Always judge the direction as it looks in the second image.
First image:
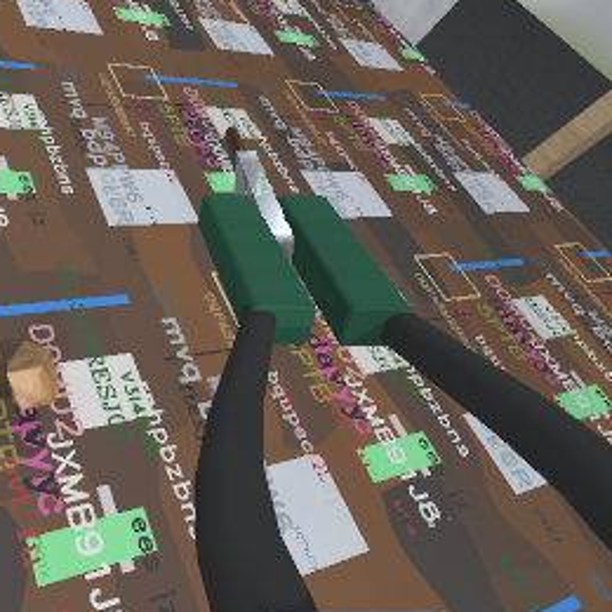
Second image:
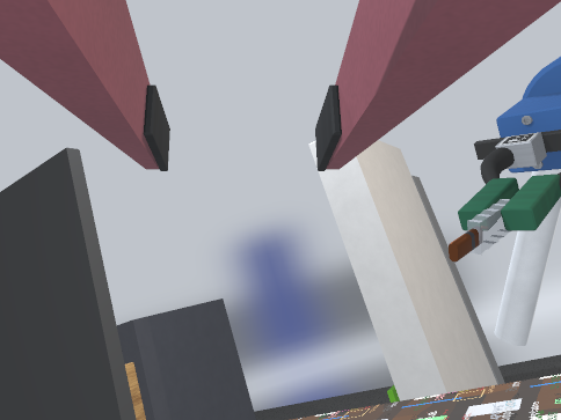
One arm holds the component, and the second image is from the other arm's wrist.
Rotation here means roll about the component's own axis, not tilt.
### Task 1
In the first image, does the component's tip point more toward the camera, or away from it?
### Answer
away
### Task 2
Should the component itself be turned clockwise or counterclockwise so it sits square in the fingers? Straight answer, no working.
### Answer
counterclockwise
